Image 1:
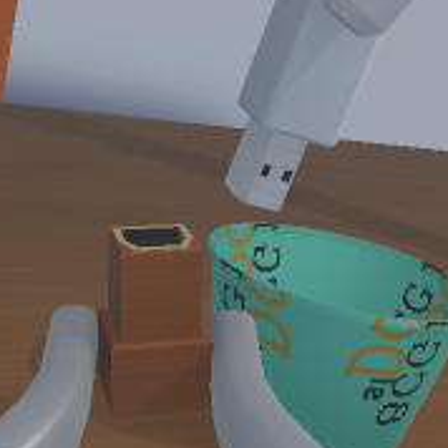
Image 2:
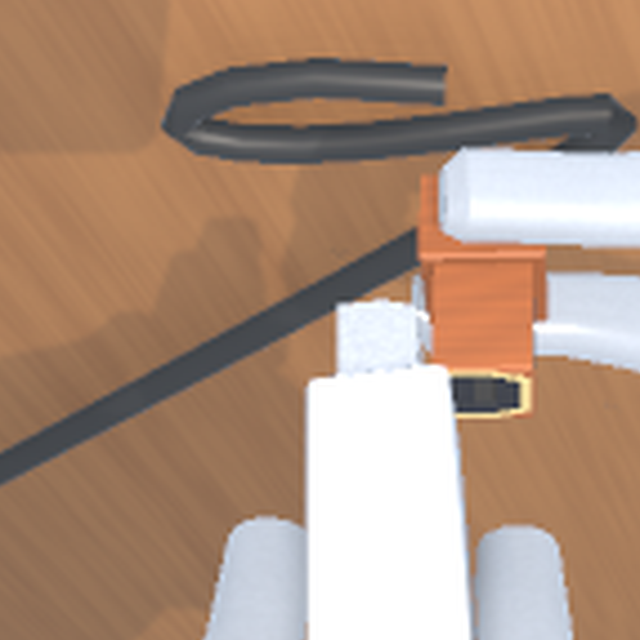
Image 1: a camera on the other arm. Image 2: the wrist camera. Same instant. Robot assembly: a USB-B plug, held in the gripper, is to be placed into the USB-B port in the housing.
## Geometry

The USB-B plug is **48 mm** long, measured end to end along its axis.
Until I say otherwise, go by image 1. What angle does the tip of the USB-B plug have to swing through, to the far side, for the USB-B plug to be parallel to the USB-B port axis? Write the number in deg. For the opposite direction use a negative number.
-1
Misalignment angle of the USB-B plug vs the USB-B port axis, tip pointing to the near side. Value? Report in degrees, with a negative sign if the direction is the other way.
-1
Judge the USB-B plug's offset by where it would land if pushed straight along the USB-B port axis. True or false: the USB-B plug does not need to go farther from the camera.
True
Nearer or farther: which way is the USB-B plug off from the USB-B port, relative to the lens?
Farther
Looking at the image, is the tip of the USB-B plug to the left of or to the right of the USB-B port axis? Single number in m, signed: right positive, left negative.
0.0142
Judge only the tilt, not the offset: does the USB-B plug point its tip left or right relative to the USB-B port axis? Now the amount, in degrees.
left, 19 degrees
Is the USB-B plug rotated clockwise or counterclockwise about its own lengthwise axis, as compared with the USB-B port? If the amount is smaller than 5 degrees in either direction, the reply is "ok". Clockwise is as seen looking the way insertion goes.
ok
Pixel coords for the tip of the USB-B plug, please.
[254, 199]
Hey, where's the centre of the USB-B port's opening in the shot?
[154, 237]
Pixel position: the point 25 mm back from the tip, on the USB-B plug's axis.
[318, 41]
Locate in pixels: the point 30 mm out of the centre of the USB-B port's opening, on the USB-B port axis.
[157, 16]
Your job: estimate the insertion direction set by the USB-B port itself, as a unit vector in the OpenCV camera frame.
[-0.02, 0.95, 0.31]
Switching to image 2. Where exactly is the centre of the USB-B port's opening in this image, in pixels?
[484, 395]
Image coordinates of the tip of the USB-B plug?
[381, 330]
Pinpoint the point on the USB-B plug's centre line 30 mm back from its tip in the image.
[391, 564]
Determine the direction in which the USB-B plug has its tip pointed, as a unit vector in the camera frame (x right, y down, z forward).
[-0.06, -0.69, 0.72]
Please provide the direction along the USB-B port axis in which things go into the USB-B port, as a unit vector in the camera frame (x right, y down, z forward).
[0.02, -0.88, 0.47]
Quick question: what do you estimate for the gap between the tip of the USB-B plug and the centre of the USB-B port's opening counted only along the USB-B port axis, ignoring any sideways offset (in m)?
0.0019 m
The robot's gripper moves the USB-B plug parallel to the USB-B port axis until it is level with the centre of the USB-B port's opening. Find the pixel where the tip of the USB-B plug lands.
[381, 313]
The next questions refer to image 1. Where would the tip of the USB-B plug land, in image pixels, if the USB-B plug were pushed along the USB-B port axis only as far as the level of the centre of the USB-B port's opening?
[253, 211]
